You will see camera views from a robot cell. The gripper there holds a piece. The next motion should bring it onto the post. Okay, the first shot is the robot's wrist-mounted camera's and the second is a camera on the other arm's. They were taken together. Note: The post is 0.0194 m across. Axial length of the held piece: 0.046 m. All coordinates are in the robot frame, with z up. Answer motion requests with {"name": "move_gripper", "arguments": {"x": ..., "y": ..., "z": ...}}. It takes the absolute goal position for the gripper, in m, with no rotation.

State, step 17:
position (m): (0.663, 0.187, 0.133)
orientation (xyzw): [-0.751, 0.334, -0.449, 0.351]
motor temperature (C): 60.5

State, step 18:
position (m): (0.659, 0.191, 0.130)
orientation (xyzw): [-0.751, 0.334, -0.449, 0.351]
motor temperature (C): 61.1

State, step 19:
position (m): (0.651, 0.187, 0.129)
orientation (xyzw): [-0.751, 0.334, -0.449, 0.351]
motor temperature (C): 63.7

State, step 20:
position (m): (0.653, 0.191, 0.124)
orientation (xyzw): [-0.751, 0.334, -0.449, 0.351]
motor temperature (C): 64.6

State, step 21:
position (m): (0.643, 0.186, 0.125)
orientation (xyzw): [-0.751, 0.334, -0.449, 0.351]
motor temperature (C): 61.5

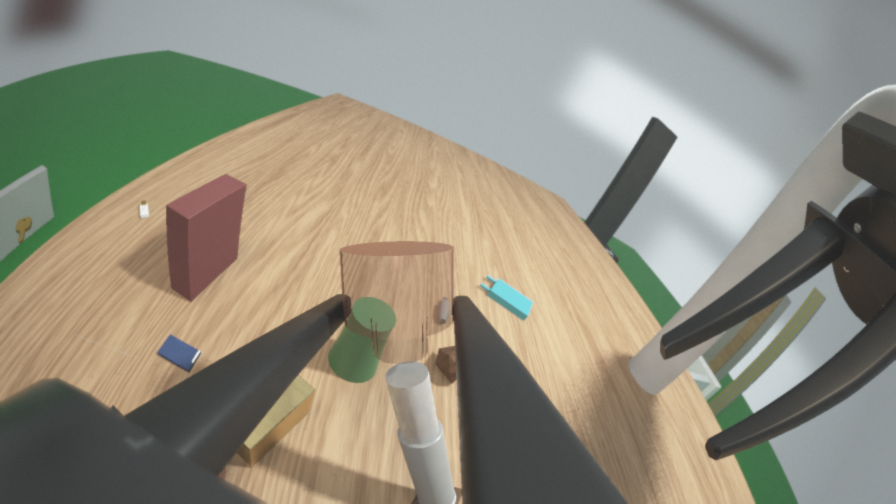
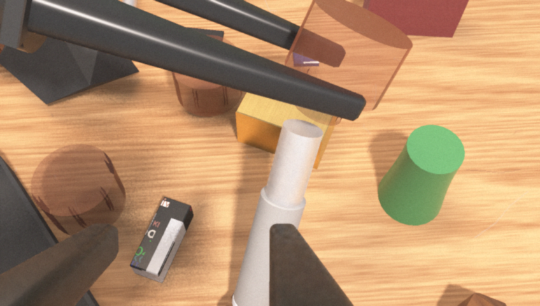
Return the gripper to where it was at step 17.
{"name": "move_gripper", "arguments": {"x": 0.663, "y": 0.187, "z": 0.133}}
